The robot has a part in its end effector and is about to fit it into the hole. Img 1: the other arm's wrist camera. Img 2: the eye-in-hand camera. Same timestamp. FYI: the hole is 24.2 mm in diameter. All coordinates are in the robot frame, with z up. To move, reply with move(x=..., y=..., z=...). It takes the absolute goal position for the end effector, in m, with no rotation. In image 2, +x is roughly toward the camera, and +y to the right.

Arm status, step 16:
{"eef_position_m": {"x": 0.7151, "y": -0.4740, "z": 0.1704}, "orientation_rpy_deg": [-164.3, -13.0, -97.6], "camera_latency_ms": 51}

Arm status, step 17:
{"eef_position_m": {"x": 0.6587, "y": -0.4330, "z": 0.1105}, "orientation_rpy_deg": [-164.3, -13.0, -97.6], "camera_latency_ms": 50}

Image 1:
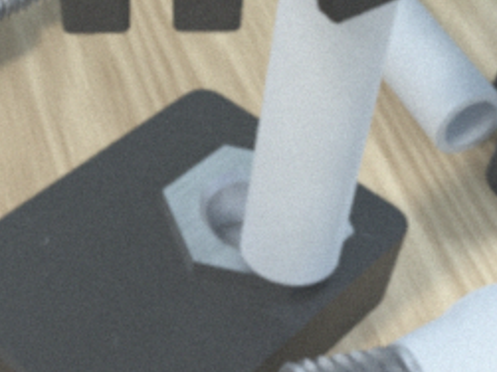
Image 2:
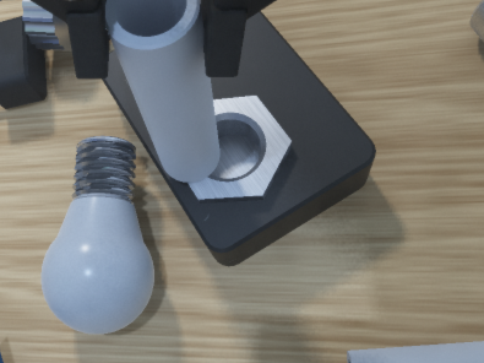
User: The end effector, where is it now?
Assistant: {"x": 0.6587, "y": -0.4330, "z": 0.1105}
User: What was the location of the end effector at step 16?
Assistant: {"x": 0.7151, "y": -0.4740, "z": 0.1704}
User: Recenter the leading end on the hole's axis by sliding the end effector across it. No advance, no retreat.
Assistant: move(x=0.6585, y=-0.4186, z=0.1105)
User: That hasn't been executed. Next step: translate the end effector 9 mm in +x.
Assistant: move(x=0.6677, y=-0.4330, z=0.1105)
